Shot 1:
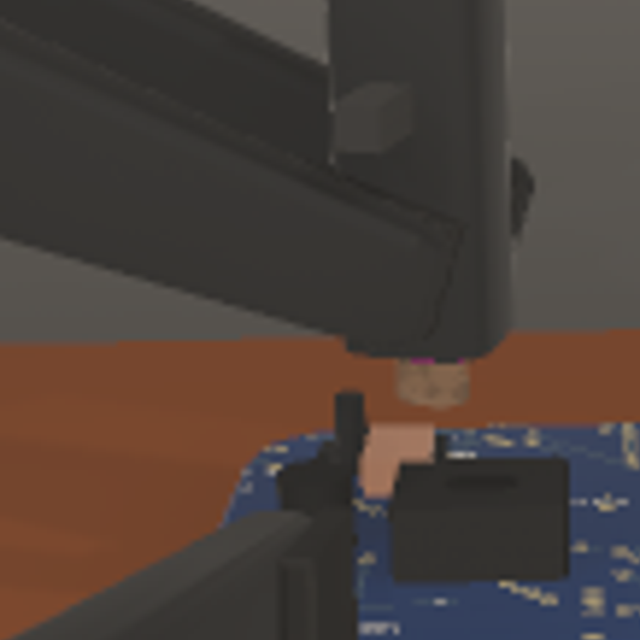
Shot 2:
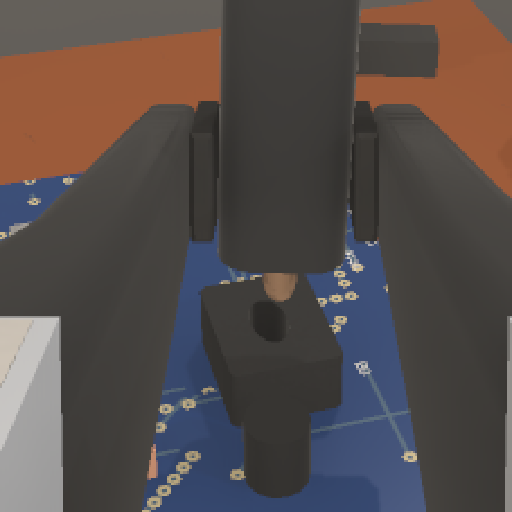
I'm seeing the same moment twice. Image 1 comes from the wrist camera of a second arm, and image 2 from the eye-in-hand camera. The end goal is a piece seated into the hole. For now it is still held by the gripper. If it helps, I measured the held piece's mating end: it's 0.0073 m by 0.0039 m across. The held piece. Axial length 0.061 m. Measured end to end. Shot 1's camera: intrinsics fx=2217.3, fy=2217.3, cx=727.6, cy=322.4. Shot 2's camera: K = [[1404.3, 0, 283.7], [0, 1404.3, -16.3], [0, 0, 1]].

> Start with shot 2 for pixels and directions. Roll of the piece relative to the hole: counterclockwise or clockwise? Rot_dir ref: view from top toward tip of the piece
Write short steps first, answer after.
Across its tip, its midline runs from (263, 282) to (295, 283)
Matched to the hole, that would run from (263, 285) to (295, 280)
So it's rolled about 16° clockwise
=> clockwise
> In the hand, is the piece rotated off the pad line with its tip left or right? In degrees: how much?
2° left
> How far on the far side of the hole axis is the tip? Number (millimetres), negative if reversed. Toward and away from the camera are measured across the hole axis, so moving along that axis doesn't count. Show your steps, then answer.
Shot 2: tip at (279, 282), hole at (269, 320)
Shot 1: tip at (433, 399), hole at (480, 482)
Let g be the gap along the axis, d the offset away from shot 2's camera, and s the offset to the right in shot 2
s ≈ 1.3 mm
In shot 2 it looks 4.3 mm out along the axis: 0.78 g + 0.63 d = 4.3
In shot 1 it looks -4.3 mm across the axis (right is positive): 0.94 d - 0.33 s = -4.3
Solving: g = 8.8 mm, d = -4.1 mm
=> -4.1
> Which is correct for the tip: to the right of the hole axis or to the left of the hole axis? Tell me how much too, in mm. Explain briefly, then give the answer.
Tip at (279, 282), hole at (269, 320)
Gap along the axis ≈ 8.9 mm
Pushed straight in, it lands at (279, 342)
Its miss has a component of 10.4 px right
Scale that way ≈ 8.23 px/mm
Offset = 10.4 / 8.23 = 1.3 mm
=> 1.3 mm right
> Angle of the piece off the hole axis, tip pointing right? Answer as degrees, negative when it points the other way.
-2
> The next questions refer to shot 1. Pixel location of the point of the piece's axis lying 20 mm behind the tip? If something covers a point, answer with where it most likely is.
(424, 203)
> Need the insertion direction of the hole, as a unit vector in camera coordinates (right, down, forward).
[0.01, 0.96, 0.29]
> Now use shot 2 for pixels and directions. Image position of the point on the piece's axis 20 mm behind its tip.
(285, 135)
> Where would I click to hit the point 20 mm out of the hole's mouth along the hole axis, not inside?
(268, 184)
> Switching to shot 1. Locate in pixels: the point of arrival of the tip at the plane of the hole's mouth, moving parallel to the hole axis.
(437, 484)
